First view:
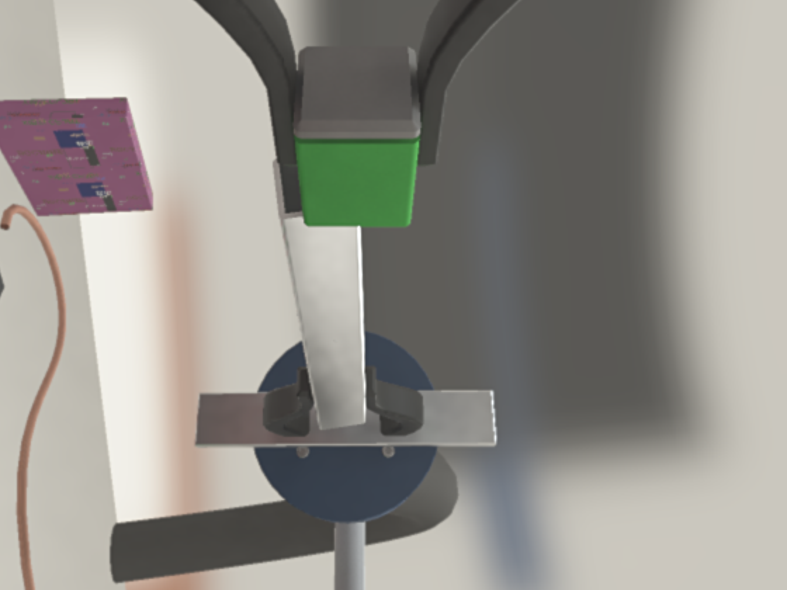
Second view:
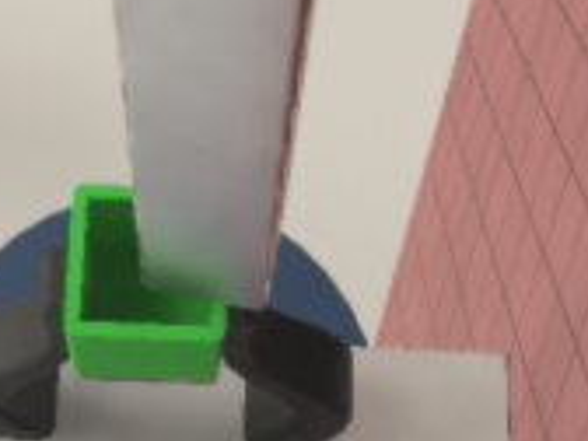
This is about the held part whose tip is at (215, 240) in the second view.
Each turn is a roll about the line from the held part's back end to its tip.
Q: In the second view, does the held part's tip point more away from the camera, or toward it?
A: away
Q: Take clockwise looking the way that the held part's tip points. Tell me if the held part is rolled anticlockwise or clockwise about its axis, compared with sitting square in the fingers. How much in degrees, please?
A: clockwise, 9°
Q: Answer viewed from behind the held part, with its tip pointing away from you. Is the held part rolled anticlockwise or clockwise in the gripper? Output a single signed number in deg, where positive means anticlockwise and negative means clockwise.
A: -9
